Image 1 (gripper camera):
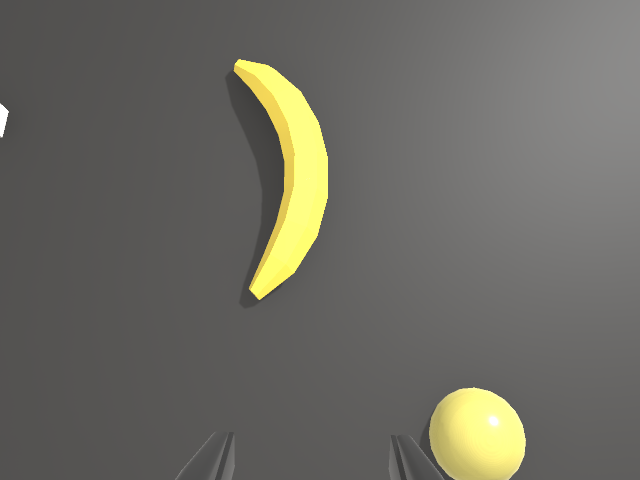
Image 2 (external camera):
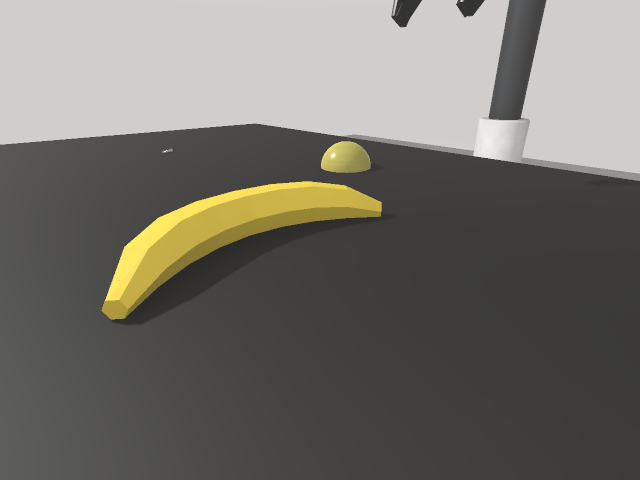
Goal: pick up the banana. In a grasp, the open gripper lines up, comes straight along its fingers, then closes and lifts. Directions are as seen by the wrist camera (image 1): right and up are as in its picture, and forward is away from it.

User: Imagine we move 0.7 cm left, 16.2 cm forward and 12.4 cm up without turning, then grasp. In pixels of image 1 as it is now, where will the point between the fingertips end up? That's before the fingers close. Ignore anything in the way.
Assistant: (306, 164)

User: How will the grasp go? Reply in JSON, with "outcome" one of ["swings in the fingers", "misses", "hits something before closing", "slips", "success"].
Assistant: {"outcome": "success"}
